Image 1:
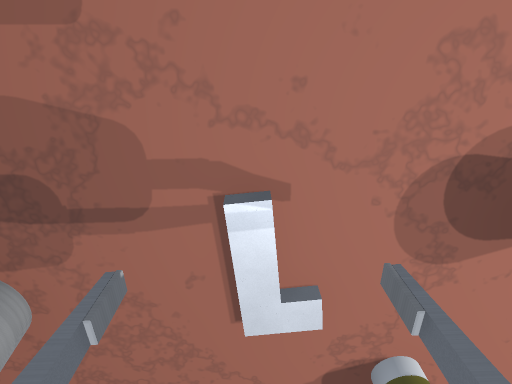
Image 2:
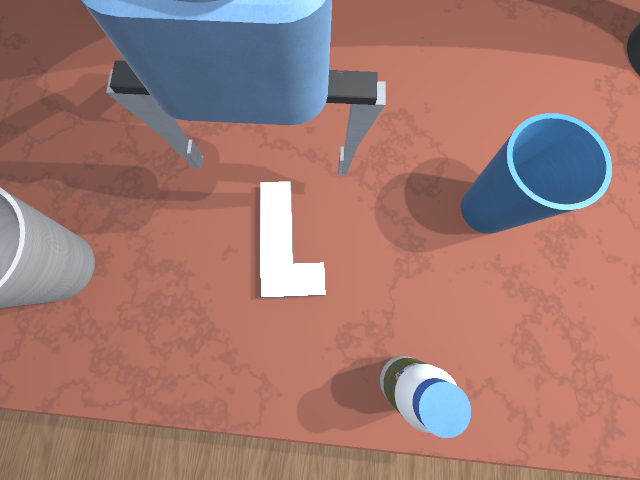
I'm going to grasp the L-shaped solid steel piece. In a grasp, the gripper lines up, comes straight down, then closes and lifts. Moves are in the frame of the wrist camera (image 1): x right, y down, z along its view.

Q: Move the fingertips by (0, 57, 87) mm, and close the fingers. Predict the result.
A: It's held firmly, and lifts cleanly.

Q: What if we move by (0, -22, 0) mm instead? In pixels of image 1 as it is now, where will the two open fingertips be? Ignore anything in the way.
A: (125, 222) and (381, 216)

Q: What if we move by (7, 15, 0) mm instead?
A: (145, 321) and (400, 313)

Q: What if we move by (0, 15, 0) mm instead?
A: (125, 319) and (381, 312)
